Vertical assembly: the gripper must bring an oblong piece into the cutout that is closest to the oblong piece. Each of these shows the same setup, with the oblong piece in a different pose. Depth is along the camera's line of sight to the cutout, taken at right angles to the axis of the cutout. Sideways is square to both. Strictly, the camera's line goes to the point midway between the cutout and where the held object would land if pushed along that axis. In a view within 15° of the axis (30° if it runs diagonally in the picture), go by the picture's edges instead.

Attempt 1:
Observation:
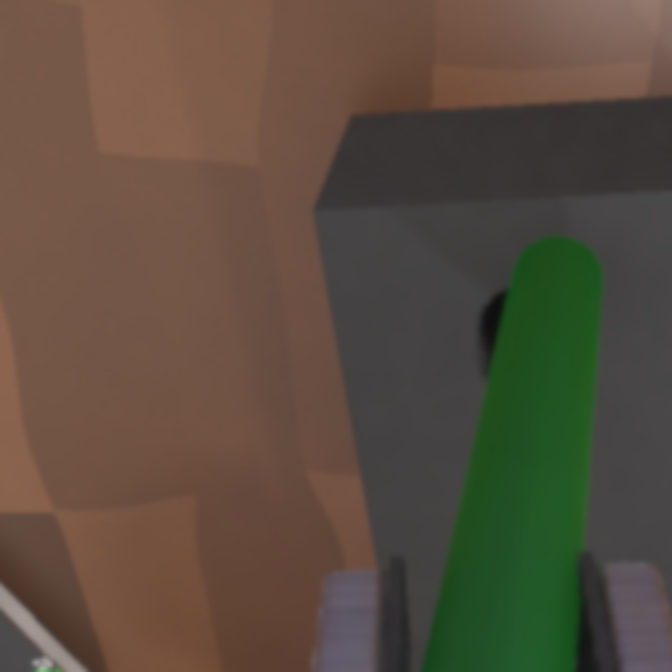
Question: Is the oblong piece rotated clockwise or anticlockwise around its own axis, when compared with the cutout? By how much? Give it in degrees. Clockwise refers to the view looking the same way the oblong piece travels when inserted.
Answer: 15° clockwise

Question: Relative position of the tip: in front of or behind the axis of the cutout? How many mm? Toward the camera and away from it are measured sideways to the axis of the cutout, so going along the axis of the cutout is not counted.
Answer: 8.7 mm in front

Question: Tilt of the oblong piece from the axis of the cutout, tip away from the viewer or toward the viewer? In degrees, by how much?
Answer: 0°

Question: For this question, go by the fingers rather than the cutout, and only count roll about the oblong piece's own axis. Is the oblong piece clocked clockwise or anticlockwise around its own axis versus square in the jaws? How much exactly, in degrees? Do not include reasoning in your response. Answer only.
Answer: 11° clockwise

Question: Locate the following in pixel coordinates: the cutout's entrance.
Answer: (523, 346)

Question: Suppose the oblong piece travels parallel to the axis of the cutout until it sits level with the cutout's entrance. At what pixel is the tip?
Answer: (552, 278)

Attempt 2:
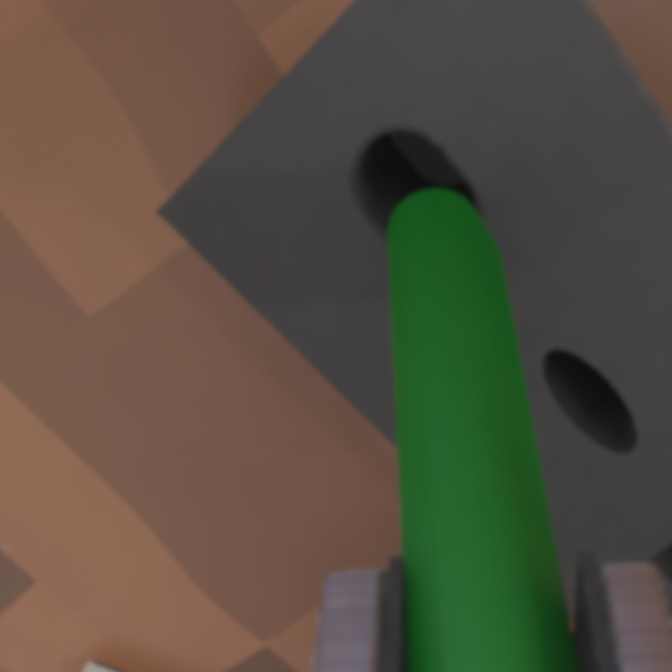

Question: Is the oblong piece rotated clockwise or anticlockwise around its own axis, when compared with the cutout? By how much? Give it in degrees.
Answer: 10° clockwise

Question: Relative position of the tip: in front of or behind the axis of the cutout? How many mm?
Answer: 3.4 mm behind

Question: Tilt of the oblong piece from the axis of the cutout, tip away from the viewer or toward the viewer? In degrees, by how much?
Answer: 9° toward

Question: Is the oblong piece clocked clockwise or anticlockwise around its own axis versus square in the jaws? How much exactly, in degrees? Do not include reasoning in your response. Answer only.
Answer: 30° anticlockwise

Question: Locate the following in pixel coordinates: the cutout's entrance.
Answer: (416, 199)

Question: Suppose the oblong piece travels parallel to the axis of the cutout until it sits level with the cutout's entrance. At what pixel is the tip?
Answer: (447, 239)

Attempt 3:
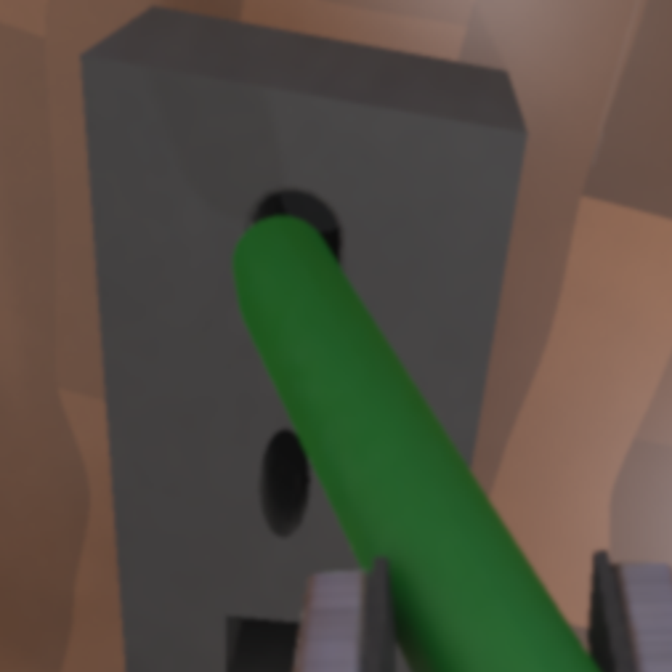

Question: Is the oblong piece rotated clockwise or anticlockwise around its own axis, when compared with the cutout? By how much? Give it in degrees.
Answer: 10° anticlockwise

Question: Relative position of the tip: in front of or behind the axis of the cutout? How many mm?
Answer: 1.6 mm in front

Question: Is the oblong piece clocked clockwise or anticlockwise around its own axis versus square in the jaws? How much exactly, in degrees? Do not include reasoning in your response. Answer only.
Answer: 1° clockwise

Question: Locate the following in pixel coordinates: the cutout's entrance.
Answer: (294, 256)

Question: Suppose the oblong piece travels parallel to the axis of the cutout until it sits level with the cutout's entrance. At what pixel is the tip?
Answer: (296, 242)

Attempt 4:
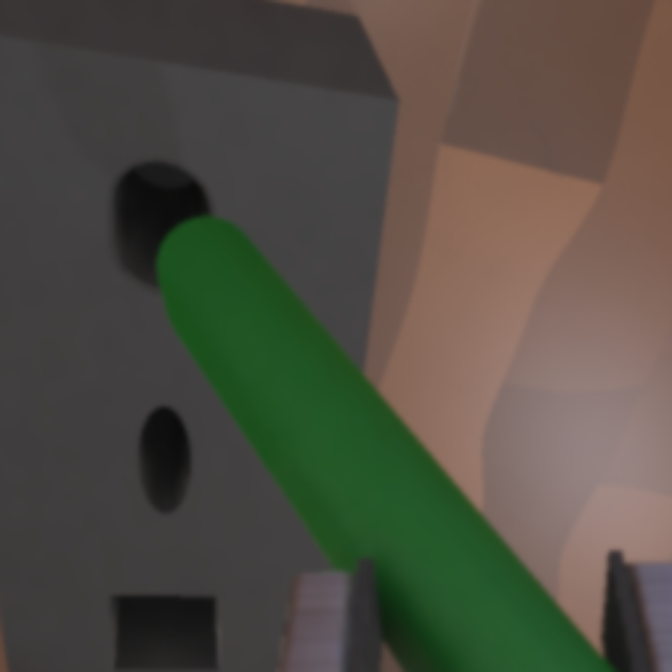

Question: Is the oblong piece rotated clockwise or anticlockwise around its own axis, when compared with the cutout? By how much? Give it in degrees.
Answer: 12° anticlockwise

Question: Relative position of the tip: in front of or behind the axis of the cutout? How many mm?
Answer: 1.2 mm in front

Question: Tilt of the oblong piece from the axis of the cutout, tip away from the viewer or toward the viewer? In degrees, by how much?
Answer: 1° toward

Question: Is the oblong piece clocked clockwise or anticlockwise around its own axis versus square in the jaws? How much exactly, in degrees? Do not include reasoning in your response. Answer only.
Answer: 2° clockwise

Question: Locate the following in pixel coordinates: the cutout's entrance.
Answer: (162, 230)

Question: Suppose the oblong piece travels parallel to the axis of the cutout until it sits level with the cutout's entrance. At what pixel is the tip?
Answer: (207, 225)

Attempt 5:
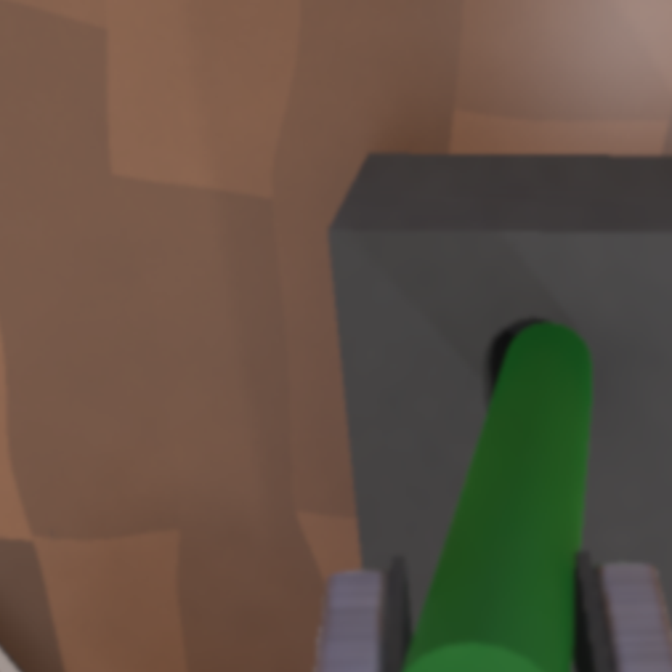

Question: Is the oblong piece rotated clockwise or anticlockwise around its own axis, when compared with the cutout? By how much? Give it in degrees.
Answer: 2° anticlockwise

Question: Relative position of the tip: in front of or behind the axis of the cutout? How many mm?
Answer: 0.6 mm in front

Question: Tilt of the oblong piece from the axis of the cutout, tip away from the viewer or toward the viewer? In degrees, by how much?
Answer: 6° away

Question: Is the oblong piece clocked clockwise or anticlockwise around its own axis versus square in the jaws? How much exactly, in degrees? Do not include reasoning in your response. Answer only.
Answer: 2° anticlockwise

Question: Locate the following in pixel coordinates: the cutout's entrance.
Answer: (532, 381)

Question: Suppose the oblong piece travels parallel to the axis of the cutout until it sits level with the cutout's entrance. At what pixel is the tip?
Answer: (548, 376)
